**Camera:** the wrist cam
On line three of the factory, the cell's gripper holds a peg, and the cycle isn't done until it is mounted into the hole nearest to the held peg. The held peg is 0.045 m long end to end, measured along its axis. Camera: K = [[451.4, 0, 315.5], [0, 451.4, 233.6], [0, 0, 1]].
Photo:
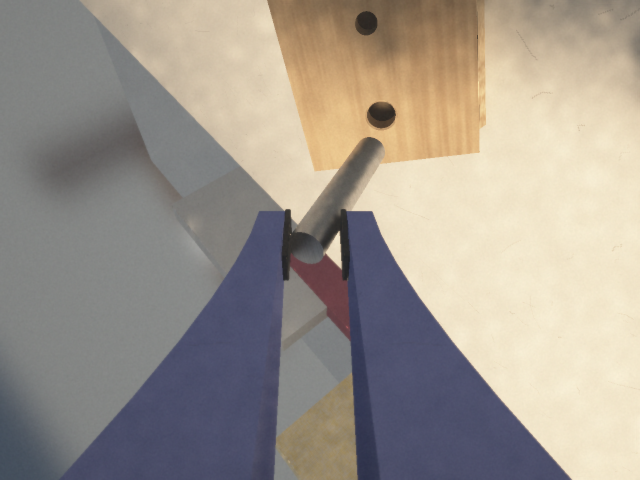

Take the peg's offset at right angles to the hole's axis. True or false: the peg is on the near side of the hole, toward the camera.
True

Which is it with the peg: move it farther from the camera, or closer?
Move it farther from the camera, 9.6 mm.

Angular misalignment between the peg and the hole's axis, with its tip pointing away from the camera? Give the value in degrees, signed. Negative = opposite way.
0

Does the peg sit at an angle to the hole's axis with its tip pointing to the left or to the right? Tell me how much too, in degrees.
Right, 12 degrees

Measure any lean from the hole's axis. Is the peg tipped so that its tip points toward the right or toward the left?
Its tip points toward the right.

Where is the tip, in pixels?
x=370, y=150

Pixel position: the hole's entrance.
x=381, y=115

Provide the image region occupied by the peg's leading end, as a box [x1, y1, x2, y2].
[356, 137, 385, 163]

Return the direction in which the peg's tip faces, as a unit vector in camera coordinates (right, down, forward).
[0.39, -0.58, 0.72]

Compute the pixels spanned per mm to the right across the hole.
2.7

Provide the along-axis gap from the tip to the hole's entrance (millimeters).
43.1 mm

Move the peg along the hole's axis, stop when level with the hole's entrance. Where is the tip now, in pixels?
x=381, y=90

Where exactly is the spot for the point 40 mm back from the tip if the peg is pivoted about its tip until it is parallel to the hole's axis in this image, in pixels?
x=353, y=243
